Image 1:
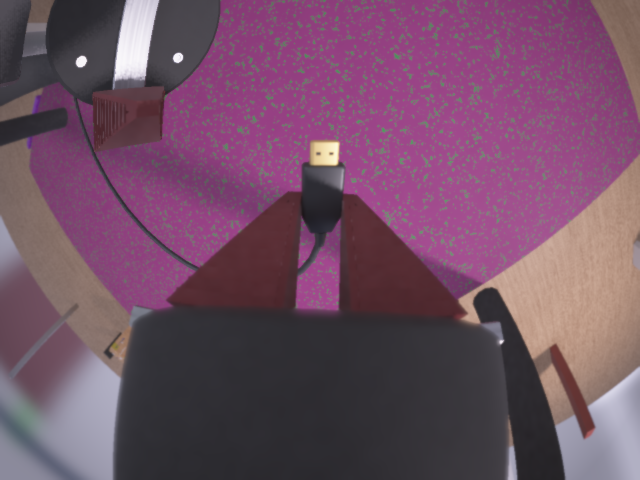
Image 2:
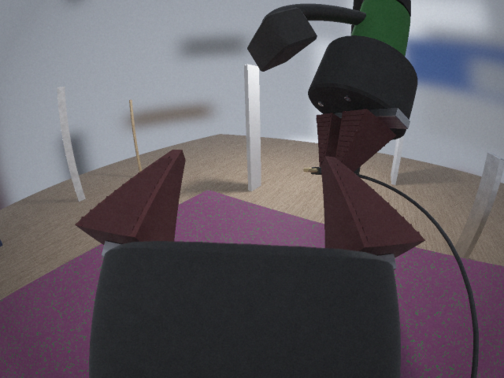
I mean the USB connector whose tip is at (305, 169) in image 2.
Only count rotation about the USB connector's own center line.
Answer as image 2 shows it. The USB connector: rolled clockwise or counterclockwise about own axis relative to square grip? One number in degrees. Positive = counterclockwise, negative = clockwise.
10.3
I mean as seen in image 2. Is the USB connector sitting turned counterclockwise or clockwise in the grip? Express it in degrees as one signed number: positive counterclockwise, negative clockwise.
10.3
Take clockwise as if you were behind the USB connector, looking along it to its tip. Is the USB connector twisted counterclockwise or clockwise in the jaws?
clockwise
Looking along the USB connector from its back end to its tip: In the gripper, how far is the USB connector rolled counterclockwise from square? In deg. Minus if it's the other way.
-10.3
